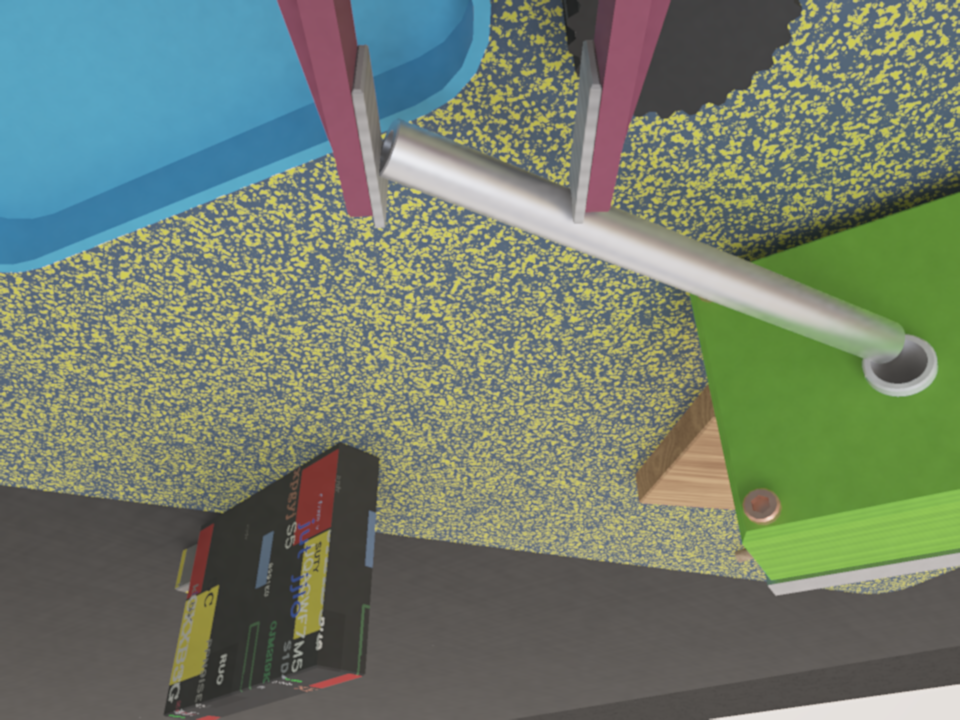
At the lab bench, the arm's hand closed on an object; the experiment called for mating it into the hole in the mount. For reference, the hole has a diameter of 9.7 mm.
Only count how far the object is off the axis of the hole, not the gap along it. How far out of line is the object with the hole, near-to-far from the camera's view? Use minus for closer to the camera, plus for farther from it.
+3.3 mm
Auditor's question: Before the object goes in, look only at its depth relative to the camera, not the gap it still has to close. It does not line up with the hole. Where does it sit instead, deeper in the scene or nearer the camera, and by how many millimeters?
Deeper in the scene, 3.3 mm
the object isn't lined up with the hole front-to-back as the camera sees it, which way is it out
back, away from the camera
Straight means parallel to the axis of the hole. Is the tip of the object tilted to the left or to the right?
The tip is tilted to the right.
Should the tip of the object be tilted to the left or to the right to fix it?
The tip should be tilted to the left.
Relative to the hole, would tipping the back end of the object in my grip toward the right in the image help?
Yes
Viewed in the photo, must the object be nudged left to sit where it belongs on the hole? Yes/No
No
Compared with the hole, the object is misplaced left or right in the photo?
Left
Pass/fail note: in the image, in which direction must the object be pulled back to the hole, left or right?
Right
